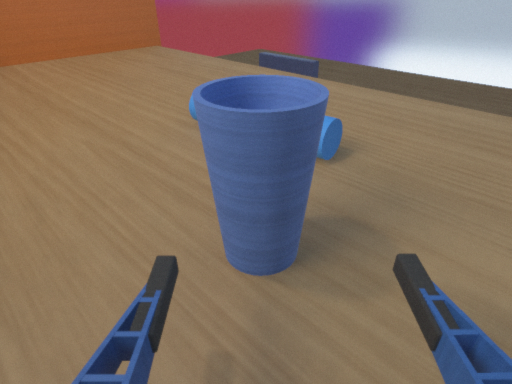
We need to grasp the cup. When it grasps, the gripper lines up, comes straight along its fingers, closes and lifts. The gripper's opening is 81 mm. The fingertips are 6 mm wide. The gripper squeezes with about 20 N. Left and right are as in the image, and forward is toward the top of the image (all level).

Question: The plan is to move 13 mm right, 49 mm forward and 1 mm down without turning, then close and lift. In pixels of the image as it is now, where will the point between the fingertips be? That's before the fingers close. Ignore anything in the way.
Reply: (304, 195)

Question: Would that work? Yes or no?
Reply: No
